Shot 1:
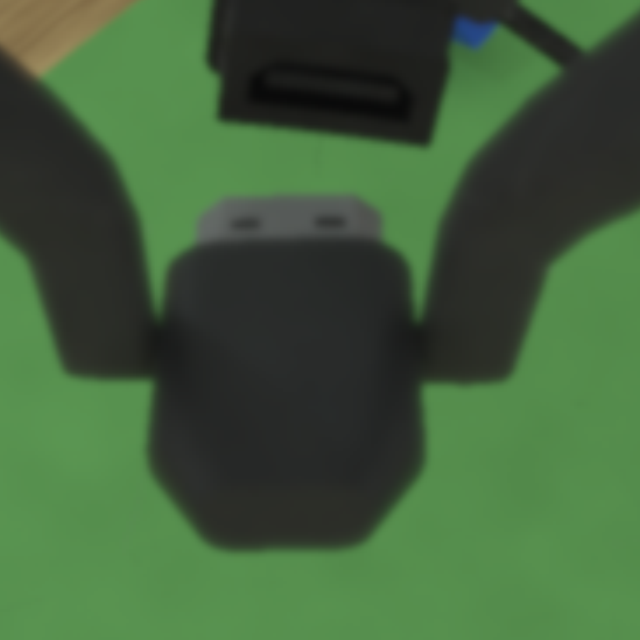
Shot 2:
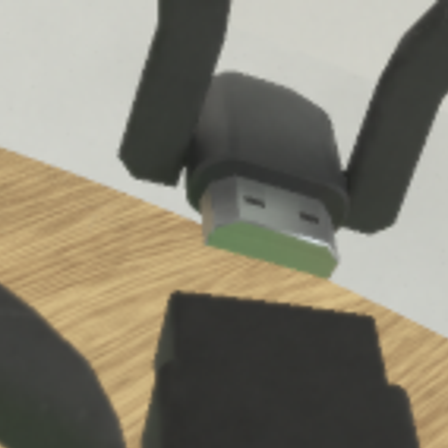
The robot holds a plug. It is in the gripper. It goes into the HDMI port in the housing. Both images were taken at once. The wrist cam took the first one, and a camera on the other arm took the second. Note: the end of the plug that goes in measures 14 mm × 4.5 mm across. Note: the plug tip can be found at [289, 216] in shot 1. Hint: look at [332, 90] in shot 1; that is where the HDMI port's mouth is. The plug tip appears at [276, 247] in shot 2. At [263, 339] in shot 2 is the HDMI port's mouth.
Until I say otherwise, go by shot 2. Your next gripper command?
Twist the plug 10° clockwise, as seen from its tail end. Move the plug 2 mm to the left and 3 mm nearer to the camera. Then slide it straight in.
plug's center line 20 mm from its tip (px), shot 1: [287, 377]
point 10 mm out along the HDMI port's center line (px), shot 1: [333, 147]
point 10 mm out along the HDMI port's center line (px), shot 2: [255, 277]
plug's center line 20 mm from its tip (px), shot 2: [261, 151]
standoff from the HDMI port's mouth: 18 mm
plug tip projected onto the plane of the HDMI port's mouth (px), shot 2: [292, 358]
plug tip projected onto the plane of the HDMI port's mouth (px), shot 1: [291, 102]
